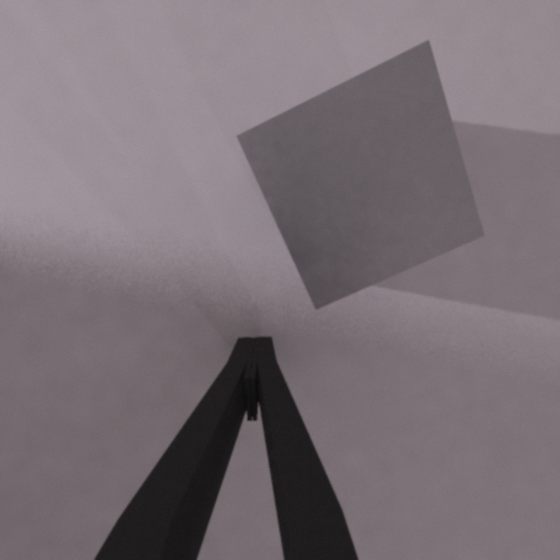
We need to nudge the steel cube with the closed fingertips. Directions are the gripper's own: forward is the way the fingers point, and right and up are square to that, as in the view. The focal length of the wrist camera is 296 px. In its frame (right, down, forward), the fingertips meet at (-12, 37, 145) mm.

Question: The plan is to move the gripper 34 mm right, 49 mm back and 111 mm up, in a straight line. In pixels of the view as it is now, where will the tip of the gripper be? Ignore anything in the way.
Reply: (364, 31)

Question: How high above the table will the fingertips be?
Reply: 57 mm

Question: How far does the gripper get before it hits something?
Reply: About 36 mm
